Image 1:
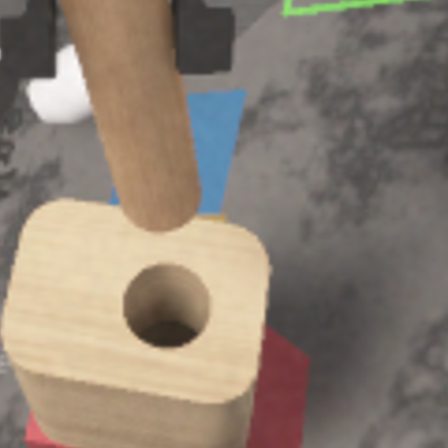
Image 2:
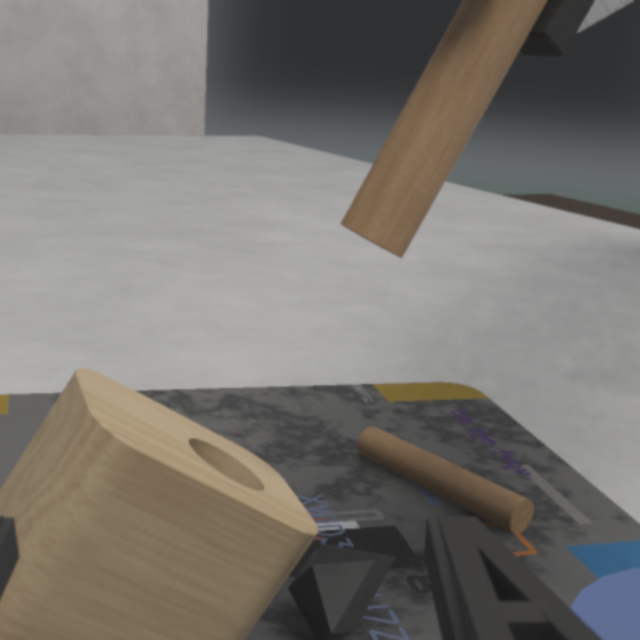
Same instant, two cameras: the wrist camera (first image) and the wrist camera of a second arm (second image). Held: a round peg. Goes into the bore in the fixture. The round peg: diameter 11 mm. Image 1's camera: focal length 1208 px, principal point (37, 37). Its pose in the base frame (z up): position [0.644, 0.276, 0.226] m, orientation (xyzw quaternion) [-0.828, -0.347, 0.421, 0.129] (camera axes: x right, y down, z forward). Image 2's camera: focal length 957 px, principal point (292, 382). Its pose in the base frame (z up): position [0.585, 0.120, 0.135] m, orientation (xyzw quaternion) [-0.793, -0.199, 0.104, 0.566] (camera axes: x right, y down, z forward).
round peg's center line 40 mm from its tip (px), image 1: (122, 30)
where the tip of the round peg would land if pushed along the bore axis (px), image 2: (224, 461)
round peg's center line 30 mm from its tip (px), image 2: (468, 65)
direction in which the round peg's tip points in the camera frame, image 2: [-0.48, 0.87, 0.14]
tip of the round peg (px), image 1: (160, 194)
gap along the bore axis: 42.0 mm
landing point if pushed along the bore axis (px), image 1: (166, 300)
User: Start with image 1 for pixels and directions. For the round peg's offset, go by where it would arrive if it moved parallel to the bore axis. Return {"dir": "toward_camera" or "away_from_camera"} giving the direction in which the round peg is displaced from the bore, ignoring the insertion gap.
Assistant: {"dir": "away_from_camera"}
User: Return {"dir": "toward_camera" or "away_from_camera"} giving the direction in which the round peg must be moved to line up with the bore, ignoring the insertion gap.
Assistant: {"dir": "toward_camera"}
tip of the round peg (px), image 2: (371, 241)
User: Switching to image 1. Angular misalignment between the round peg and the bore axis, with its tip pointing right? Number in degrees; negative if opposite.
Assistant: 4.4
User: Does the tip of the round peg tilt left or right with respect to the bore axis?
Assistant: right
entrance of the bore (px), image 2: (226, 464)
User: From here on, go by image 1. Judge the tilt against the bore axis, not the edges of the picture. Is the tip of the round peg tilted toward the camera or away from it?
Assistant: toward
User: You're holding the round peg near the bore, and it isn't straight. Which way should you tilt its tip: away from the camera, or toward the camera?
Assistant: away
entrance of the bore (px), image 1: (166, 305)
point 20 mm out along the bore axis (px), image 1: (164, 260)
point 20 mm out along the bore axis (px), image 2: (295, 360)
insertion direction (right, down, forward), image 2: [-0.55, 0.83, 0.12]
